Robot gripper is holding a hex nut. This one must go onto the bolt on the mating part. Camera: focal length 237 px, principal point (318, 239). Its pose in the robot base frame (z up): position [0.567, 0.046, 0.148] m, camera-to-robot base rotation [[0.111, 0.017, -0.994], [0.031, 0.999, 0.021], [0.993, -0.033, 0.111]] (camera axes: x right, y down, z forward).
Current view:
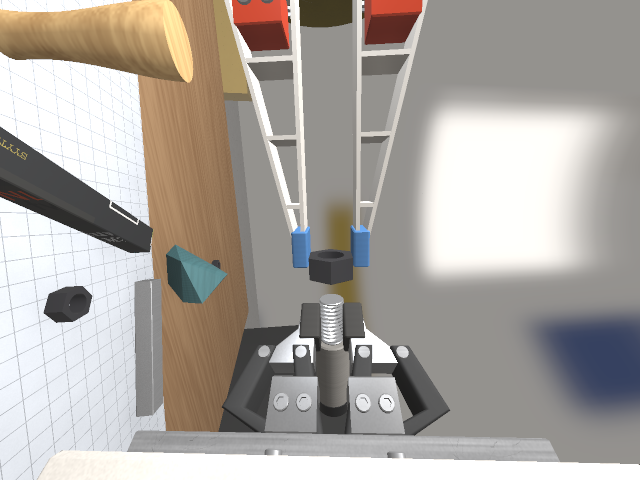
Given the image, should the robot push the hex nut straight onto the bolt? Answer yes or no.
Yes. It's lined up and straight, so push it straight on.
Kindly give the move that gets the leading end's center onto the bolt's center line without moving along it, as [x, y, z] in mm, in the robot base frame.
[0.0, 0.0, 0.0]
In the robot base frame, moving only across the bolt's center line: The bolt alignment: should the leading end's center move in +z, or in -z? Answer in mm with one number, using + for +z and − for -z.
0.0
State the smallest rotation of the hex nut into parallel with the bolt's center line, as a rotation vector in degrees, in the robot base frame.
[0, 0, 0]
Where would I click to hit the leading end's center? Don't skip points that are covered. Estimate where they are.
(330, 275)
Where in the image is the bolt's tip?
(331, 298)
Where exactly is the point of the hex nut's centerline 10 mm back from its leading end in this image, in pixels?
(330, 255)
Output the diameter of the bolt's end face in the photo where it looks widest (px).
24
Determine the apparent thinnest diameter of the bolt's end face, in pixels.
11
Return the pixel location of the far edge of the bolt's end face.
(331, 293)
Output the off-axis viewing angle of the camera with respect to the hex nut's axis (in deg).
69
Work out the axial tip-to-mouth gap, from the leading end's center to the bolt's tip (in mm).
11.5
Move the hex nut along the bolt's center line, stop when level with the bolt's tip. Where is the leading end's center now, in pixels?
(331, 298)
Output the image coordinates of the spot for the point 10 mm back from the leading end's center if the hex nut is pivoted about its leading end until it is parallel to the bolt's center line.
(330, 255)
